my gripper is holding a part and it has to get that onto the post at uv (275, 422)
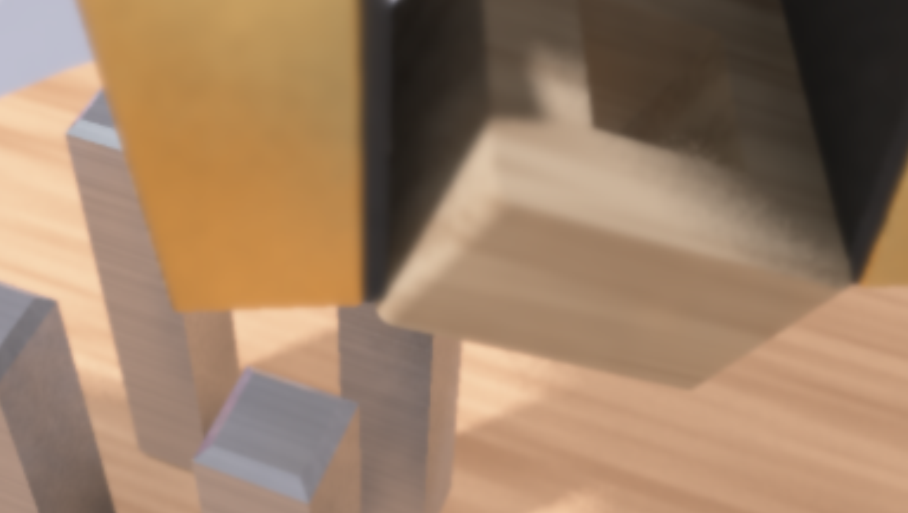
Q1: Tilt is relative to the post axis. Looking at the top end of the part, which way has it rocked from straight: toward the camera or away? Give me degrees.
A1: Toward the camera, 9°
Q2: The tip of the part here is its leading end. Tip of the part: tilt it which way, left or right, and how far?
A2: 26° to the right
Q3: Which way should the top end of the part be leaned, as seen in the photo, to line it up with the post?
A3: Left
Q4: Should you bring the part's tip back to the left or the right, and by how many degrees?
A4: The right, 26°
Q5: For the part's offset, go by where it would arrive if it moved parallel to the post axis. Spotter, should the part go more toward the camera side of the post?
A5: Yes
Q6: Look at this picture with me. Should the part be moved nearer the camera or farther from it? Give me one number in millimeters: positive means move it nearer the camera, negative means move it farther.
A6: +4.5 mm
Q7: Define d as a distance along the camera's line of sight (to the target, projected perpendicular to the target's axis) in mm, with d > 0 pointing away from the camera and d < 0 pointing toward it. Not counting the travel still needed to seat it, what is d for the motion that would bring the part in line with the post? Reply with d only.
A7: -4.5
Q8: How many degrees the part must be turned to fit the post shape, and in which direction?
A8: 25° clockwise
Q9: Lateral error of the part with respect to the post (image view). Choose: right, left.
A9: Right
